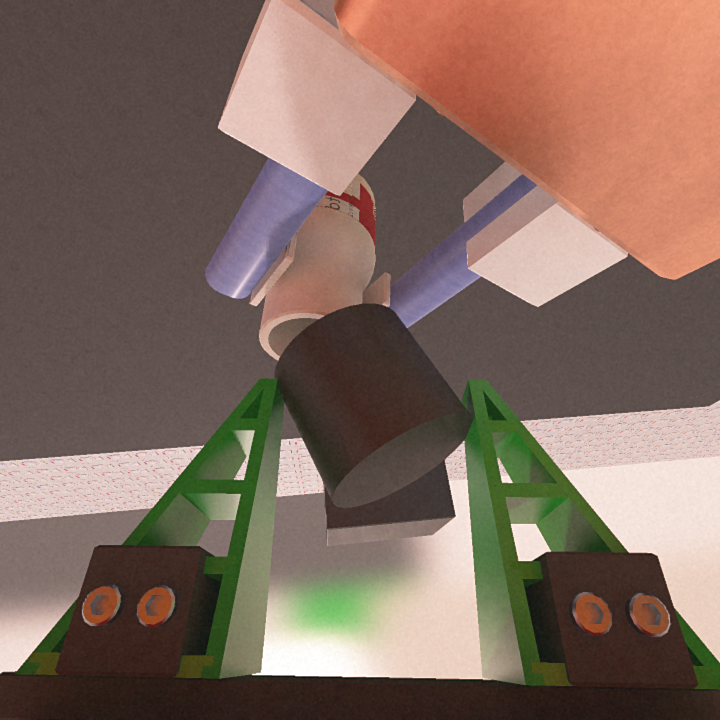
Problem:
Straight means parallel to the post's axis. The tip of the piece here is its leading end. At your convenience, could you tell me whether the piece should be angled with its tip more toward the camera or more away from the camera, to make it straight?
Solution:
Toward

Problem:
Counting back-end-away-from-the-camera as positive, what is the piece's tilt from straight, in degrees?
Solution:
-4.3 degrees

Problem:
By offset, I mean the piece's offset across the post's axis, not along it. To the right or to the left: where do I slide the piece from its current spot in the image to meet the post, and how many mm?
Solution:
To the left, 8 mm

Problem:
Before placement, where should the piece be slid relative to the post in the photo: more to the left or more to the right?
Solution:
It should be slid more to the left.

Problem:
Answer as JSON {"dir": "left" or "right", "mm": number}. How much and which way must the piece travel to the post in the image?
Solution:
{"dir": "left", "mm": 8}

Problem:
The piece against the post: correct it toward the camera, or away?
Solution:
away

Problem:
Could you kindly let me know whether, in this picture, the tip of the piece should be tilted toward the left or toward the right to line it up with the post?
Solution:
The tip should be tilted toward the right.

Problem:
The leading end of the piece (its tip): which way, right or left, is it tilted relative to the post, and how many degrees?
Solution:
Left, 28.4°

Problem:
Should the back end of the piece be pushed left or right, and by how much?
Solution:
Left, 28.4°
